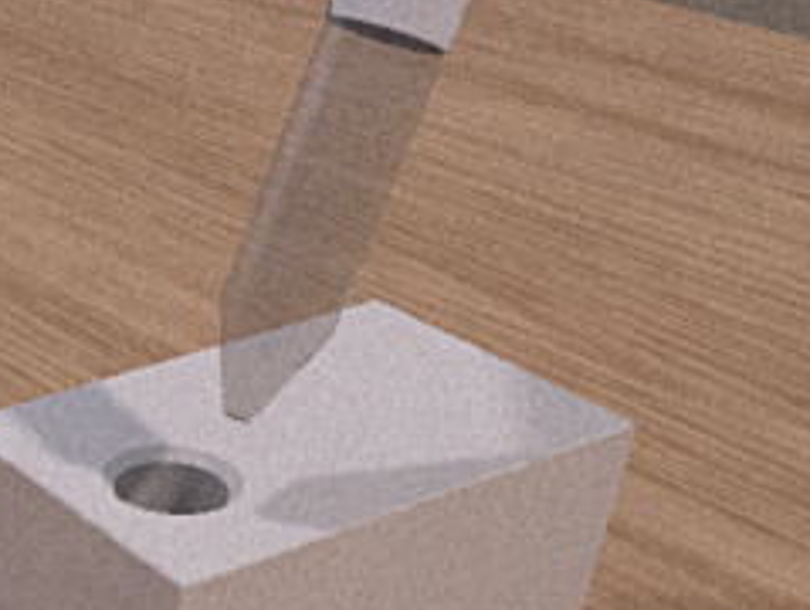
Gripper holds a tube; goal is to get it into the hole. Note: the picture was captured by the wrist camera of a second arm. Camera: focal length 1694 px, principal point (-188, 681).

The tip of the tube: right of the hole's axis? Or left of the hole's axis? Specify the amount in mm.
7 mm right
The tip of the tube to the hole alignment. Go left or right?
Left
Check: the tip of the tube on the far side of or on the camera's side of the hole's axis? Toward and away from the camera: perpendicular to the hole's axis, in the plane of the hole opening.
Camera's side
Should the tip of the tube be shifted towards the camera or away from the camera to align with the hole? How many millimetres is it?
5 mm away
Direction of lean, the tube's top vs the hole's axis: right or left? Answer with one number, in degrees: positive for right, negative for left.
14
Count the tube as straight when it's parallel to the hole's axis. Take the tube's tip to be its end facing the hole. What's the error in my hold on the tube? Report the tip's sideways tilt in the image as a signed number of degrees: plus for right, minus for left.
-14°
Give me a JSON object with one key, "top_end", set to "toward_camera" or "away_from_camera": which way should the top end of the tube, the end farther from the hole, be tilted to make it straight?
{"top_end": "toward_camera"}
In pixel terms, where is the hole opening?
(172, 478)
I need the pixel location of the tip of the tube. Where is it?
(235, 418)
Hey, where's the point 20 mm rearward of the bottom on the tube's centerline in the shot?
(299, 255)
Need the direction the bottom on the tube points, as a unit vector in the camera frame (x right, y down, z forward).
[-0.30, 0.90, 0.31]
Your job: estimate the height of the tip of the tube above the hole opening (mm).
12
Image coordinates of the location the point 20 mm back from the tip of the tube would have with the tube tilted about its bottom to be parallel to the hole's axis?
(257, 260)
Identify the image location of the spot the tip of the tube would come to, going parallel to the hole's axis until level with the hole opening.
(223, 504)
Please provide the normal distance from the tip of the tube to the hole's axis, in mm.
9
